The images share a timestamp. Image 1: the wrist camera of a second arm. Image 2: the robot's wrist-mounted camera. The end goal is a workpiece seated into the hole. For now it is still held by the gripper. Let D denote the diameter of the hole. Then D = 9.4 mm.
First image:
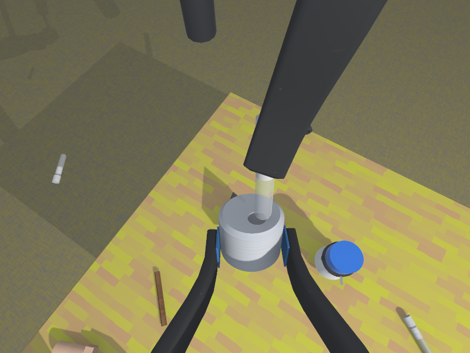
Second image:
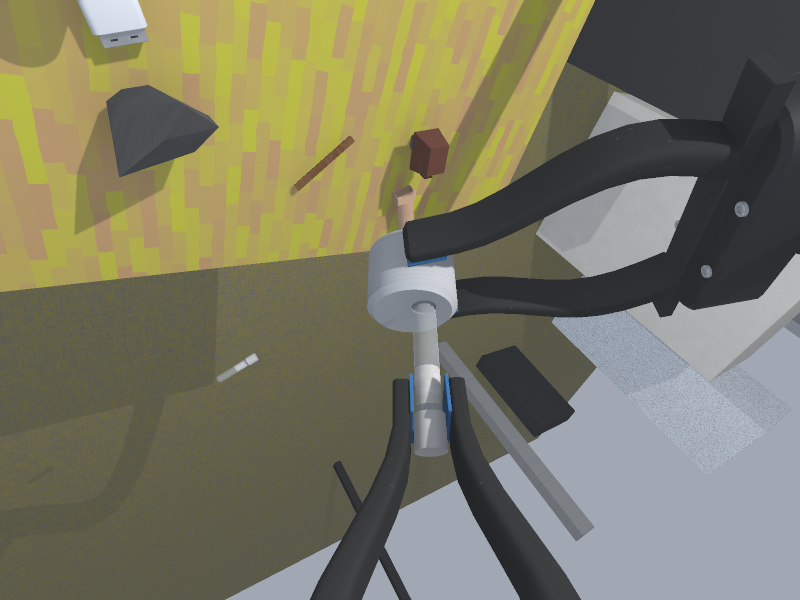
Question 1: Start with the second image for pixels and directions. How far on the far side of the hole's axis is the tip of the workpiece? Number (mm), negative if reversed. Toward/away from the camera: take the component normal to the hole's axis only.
-2.9
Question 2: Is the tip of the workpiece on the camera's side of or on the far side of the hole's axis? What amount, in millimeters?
2.9 mm to the camera's side
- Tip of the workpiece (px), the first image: (262, 217)
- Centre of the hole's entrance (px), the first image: (256, 218)
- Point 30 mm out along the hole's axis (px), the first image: (259, 169)
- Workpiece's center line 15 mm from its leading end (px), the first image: (264, 194)
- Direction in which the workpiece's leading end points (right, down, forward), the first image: [0.00, 0.81, 0.58]
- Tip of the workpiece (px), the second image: (423, 305)
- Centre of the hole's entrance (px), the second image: (423, 307)
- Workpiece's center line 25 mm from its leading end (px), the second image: (426, 366)
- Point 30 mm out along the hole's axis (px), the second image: (427, 381)
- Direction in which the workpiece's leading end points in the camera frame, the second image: [-0.02, -0.83, 0.56]
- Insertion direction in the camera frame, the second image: [-0.02, -0.83, 0.56]
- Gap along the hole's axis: 0.9 mm
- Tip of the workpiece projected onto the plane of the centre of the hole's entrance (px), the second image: (423, 303)
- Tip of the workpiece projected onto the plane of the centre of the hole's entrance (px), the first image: (262, 218)
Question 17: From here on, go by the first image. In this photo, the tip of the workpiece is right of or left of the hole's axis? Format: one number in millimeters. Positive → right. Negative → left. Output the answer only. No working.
2.9
